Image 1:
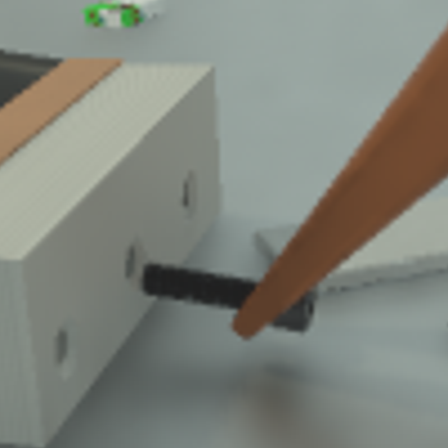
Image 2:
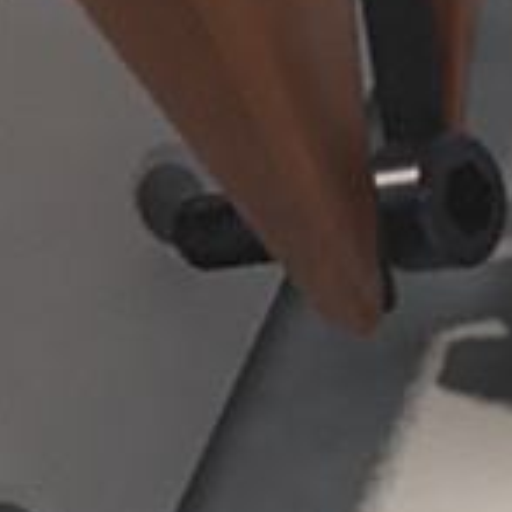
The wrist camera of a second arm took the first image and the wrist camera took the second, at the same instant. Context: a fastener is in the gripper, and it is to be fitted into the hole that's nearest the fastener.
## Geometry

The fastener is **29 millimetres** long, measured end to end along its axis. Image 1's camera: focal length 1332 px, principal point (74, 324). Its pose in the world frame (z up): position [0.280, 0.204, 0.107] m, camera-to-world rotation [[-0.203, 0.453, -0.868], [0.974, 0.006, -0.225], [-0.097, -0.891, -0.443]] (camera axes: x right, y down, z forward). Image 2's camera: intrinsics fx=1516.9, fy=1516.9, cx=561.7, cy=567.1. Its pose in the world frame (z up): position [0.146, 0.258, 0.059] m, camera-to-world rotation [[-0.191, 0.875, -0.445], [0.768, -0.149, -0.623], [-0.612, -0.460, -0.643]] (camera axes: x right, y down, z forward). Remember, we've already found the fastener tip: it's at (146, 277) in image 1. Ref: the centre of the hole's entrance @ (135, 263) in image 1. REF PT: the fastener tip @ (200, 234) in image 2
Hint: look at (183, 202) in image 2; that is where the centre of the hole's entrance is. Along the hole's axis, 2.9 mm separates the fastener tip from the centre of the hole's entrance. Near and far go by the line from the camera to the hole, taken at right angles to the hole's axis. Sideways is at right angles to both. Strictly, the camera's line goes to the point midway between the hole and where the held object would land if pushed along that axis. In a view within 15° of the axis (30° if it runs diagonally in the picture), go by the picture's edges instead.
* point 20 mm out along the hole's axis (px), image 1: (246, 271)
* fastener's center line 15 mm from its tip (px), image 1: (229, 292)
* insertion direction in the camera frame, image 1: [-0.92, -0.08, 0.37]
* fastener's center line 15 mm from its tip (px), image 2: (328, 217)
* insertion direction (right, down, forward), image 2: [-0.72, -0.01, 0.69]
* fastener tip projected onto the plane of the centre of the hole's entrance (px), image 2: (180, 239)
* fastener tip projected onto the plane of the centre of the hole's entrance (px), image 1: (130, 276)
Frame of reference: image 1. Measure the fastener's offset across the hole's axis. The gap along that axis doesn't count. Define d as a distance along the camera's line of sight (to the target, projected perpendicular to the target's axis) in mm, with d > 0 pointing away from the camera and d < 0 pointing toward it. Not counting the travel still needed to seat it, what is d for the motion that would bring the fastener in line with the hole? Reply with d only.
2.1
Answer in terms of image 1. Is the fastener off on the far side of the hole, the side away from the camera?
No
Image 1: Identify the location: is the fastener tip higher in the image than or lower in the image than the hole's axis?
lower
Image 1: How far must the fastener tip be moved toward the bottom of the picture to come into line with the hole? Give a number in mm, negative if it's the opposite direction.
-2.3
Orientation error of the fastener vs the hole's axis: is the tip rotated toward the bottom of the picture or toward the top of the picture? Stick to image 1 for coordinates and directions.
up
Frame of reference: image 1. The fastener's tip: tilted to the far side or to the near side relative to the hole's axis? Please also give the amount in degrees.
2.7° to the near side
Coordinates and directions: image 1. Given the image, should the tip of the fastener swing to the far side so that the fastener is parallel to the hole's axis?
yes
